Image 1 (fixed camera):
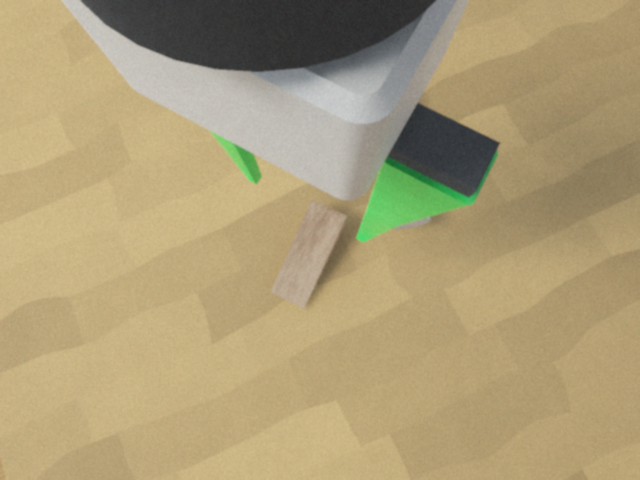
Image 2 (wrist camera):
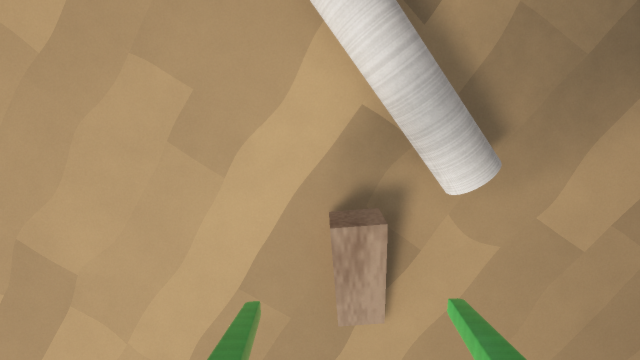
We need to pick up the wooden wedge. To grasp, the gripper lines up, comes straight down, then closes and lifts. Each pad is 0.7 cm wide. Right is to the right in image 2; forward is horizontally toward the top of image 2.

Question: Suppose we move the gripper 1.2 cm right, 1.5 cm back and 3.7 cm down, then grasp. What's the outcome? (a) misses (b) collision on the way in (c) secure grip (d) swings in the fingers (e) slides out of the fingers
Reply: a

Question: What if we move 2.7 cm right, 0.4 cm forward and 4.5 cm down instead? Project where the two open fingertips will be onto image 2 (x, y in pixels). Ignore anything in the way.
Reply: [333, 243] and [468, 240]

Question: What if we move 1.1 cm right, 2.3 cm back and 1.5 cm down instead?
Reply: [297, 333] and [455, 331]
